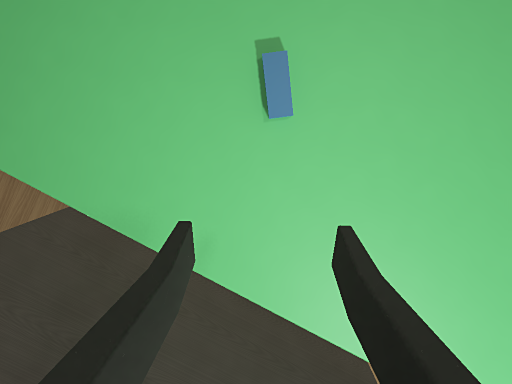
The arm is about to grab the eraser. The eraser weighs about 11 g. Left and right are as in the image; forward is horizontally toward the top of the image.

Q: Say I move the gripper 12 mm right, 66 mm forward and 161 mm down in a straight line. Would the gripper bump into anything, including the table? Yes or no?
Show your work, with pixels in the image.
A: Path of the gripper's tip: (263, 244) to (277, 104)
Height above the table: 178 mm to 18 mm
Nothing is in the way.
Answer: No
